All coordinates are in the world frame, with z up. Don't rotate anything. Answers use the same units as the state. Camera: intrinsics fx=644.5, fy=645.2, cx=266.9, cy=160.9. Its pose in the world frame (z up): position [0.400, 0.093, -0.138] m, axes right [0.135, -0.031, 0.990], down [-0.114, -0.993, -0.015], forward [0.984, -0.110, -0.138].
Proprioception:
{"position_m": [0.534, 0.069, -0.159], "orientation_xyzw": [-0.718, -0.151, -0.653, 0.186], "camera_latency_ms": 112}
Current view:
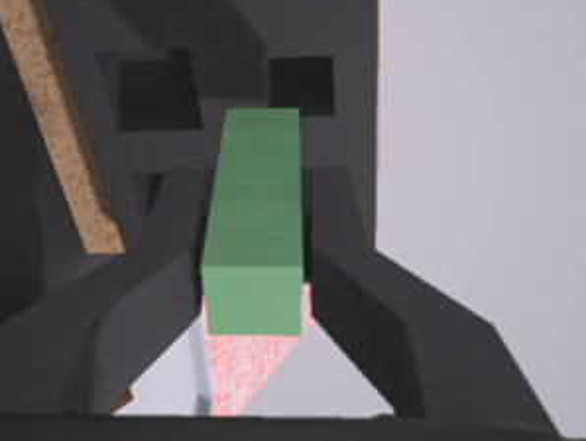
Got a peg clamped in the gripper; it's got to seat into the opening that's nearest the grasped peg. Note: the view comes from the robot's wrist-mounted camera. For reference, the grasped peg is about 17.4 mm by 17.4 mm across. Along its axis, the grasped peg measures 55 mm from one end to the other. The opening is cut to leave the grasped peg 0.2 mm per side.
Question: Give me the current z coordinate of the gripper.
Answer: -0.159 m
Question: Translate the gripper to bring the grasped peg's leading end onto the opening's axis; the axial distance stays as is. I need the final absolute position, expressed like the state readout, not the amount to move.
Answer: [0.530, 0.075, -0.150]
